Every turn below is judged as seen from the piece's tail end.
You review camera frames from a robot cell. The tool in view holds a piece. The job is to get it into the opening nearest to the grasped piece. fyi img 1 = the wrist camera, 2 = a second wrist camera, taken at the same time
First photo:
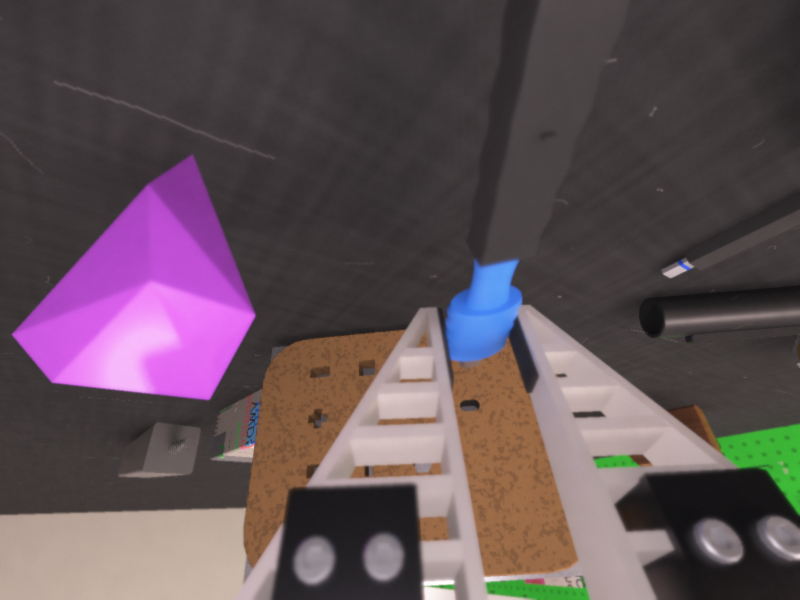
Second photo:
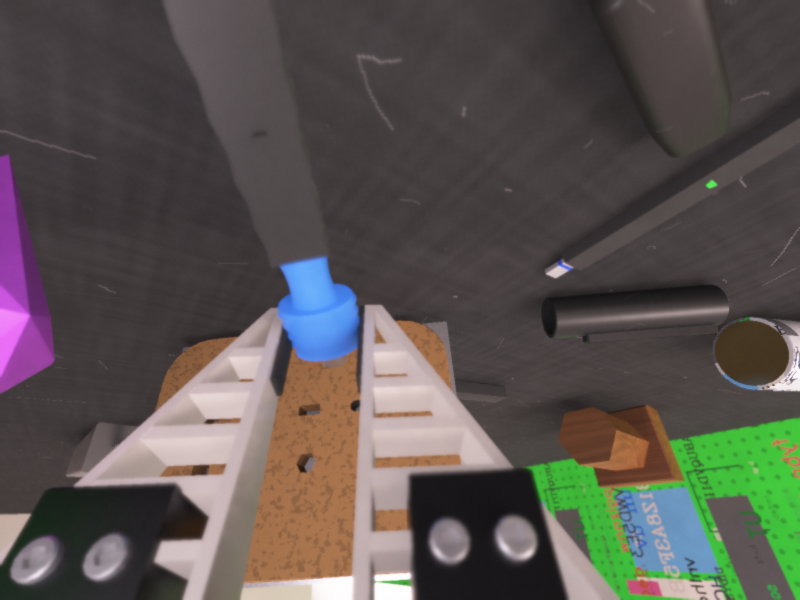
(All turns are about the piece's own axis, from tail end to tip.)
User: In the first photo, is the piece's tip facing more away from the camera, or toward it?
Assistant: Away
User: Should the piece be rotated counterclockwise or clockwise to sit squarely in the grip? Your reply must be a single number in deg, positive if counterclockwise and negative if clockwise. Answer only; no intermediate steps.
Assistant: -12.4
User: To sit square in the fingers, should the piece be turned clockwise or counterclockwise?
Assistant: Clockwise
